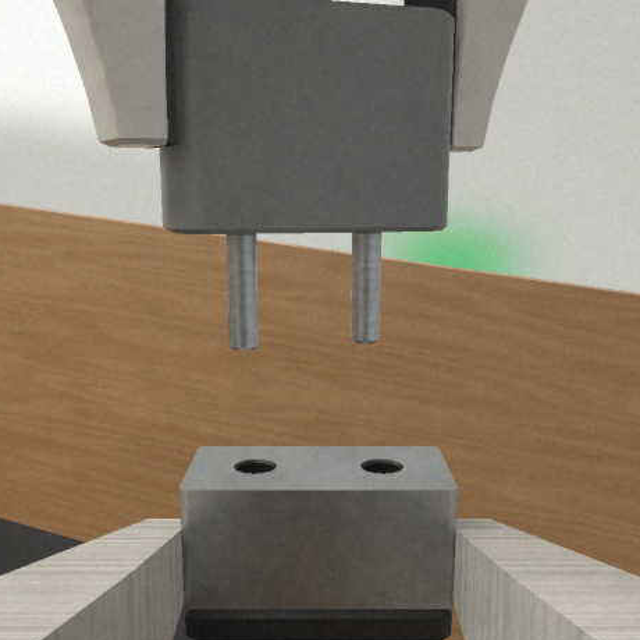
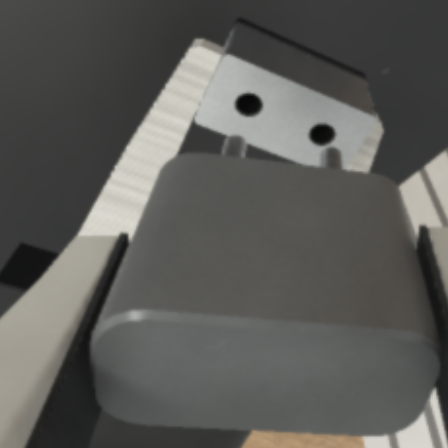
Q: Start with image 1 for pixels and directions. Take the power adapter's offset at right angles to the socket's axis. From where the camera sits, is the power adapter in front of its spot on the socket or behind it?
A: behind

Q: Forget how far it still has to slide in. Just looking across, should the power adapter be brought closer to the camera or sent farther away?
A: closer

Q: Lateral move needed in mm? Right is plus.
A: 1.8 mm
